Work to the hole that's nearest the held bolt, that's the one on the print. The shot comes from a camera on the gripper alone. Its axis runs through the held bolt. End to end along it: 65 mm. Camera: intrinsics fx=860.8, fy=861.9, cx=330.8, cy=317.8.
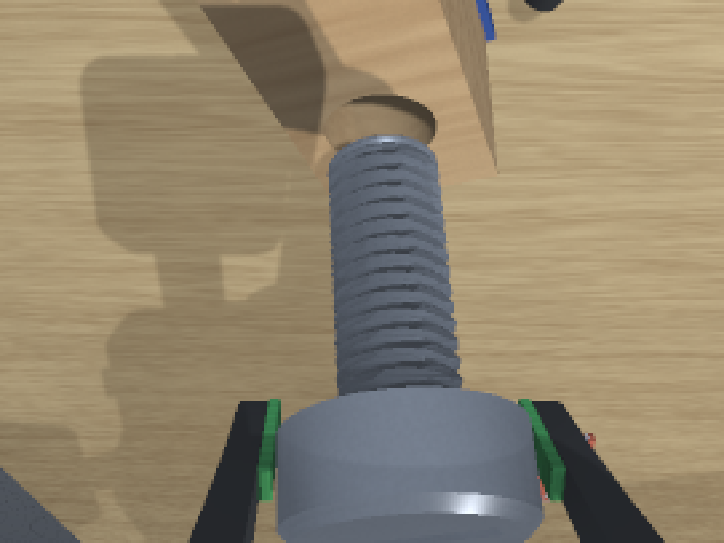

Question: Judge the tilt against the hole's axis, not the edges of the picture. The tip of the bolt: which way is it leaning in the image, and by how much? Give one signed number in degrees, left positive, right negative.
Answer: 2.1°
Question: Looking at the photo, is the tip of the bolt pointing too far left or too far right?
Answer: It's pointing too far left.
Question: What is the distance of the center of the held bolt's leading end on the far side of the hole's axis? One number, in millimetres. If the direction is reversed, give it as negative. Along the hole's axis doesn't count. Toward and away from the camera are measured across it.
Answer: -6.4
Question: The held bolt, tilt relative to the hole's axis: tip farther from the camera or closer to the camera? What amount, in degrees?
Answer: Farther, 2.6°
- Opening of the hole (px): [380, 130]
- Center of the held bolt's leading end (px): [382, 167]
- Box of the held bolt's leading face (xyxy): [331, 134, 433, 196]
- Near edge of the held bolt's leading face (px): [381, 134]
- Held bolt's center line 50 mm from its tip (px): [402, 439]
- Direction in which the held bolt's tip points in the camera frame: [-0.03, -0.89, 0.45]
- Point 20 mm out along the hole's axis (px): [383, 222]
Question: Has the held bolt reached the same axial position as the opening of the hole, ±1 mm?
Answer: No
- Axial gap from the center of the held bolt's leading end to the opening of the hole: 12.5 mm
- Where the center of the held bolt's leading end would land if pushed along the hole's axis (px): [381, 109]
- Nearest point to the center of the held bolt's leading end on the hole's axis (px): [382, 186]
